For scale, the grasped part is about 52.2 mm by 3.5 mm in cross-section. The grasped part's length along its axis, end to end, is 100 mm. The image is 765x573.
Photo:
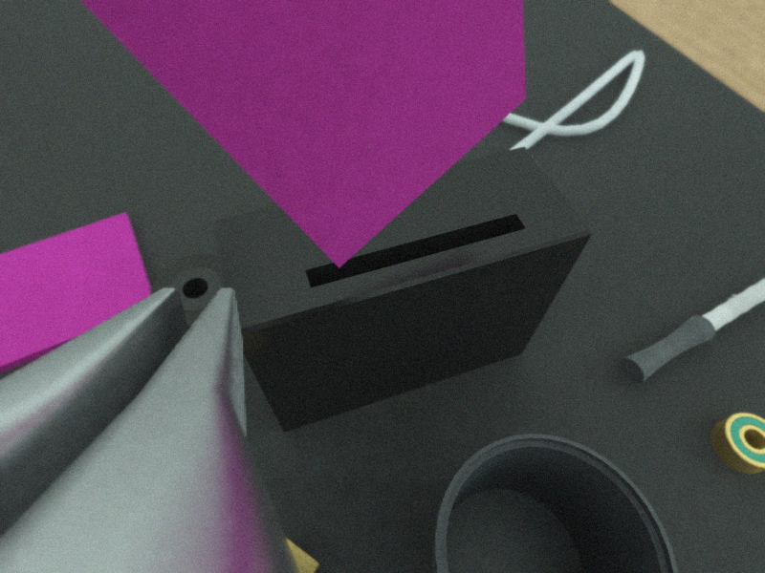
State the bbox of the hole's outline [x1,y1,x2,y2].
[305, 213, 526, 287]
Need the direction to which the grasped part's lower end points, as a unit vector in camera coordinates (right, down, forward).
[0.29, 0.35, 0.89]
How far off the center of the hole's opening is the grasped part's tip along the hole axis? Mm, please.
18.4 mm
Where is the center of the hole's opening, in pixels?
[419, 248]
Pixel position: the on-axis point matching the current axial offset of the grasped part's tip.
[426, 193]
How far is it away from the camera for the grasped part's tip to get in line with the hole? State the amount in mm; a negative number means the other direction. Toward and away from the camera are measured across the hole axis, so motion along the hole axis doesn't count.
-4.1
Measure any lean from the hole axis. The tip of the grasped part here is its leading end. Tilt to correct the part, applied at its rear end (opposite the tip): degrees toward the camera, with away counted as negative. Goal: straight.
-14.8°
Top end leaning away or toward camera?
toward
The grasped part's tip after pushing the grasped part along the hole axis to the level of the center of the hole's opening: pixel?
[420, 235]
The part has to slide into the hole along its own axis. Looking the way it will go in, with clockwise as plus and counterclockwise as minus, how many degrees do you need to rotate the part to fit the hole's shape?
+18.5°
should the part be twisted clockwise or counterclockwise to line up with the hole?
clockwise
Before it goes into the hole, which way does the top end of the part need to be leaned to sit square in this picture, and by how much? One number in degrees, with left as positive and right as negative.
-15.6°
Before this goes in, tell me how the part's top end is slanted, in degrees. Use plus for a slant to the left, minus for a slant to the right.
+15.6°
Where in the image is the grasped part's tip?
[427, 178]
